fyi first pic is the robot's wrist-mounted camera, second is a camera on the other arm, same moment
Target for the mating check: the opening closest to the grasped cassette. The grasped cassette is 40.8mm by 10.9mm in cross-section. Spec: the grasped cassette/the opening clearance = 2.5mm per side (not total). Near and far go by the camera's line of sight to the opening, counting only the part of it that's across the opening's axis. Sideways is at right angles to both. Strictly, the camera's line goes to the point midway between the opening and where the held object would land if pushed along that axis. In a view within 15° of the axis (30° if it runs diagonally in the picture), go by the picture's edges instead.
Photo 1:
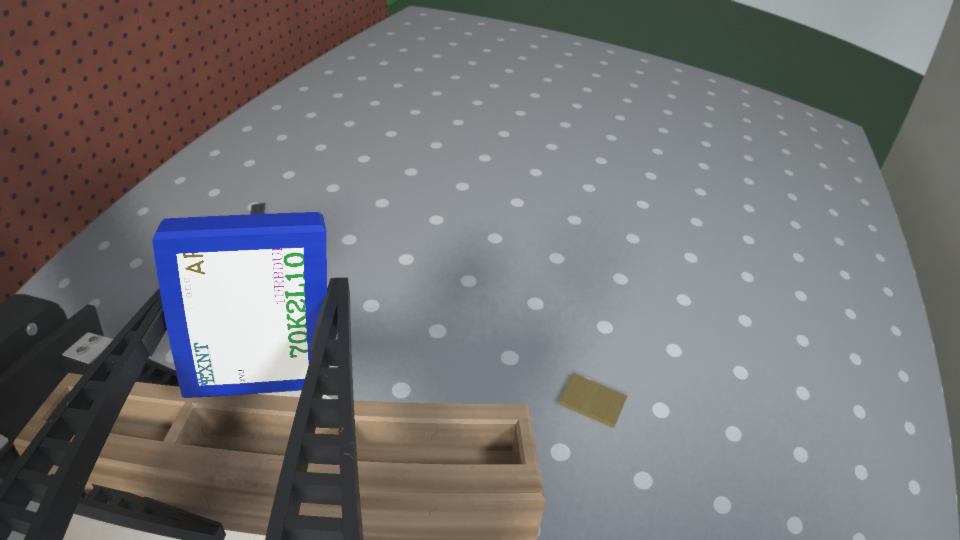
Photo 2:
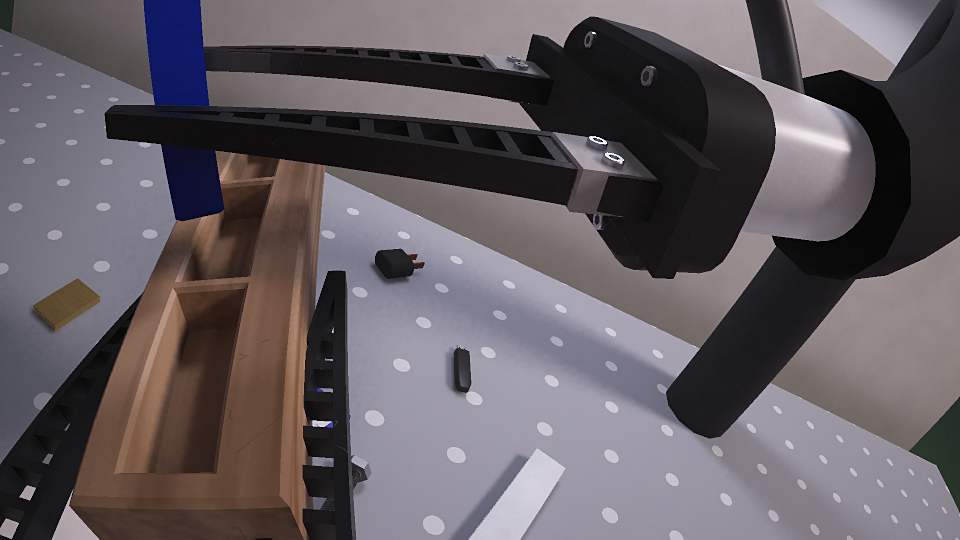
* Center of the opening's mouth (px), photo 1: x=255, y=430
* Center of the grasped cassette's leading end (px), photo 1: x=255, y=384
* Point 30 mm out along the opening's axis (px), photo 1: x=235, y=340
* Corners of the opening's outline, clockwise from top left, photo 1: x=193, y=404, x=339, y=416, x=330, y=456, x=173, y=440
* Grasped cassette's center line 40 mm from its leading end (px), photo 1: x=241, y=251
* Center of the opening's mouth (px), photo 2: x=230, y=223
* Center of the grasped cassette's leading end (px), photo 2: x=197, y=186
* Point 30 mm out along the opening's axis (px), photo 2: x=210, y=110
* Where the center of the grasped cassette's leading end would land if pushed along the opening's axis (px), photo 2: x=205, y=225
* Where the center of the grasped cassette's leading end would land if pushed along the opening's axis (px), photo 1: x=262, y=414
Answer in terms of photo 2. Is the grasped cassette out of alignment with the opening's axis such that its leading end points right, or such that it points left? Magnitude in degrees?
Left, 1°
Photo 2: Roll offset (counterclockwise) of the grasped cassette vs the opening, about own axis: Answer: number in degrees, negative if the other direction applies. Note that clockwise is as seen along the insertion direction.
17
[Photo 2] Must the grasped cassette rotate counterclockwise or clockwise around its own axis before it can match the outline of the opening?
Clockwise
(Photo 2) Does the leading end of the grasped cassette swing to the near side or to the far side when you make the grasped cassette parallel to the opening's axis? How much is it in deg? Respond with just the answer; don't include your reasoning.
Far side, 3°
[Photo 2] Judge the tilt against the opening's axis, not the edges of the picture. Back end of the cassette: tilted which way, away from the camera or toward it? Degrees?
Away from the camera, 3°
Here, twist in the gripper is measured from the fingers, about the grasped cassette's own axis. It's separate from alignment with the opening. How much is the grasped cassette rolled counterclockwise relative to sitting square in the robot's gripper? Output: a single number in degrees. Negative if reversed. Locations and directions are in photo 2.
17
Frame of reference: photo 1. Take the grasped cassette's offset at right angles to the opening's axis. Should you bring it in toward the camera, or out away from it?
In toward the camera
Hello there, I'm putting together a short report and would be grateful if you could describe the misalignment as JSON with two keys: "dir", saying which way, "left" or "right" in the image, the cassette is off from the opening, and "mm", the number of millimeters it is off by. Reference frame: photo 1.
{"dir": "right", "mm": 3}
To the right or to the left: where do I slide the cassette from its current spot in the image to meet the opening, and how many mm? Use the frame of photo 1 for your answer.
To the left, 3 mm
